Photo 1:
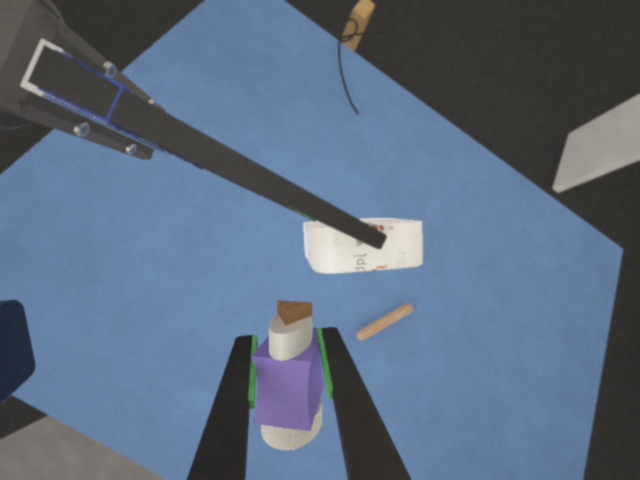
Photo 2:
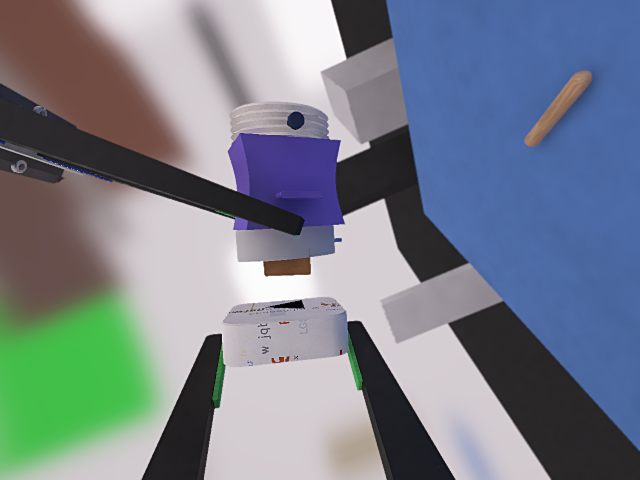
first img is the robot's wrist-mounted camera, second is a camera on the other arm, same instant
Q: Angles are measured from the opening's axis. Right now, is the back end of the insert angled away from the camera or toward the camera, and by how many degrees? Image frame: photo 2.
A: Toward the camera, 3 degrees
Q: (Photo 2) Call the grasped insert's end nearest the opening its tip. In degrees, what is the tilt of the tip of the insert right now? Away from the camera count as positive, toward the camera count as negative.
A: +3°
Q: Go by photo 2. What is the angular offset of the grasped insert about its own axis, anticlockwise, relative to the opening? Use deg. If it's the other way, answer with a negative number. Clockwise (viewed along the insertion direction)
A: +18
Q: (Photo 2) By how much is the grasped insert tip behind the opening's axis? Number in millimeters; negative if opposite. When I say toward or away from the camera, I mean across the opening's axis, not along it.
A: -34.7
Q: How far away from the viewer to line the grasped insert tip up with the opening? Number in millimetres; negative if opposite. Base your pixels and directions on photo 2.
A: +34.7
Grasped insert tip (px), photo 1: (291, 304)
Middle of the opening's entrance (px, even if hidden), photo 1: (368, 257)
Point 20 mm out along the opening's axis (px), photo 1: (369, 301)
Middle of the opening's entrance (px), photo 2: (290, 305)
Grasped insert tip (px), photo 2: (290, 273)
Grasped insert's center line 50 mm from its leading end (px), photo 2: (281, 130)
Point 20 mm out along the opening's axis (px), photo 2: (287, 262)
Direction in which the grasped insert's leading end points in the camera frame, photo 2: [0.05, 1.00, 0.06]
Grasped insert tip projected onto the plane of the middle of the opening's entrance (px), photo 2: (293, 324)
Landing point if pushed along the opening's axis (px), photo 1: (289, 262)
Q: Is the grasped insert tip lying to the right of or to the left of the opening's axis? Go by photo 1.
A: Left
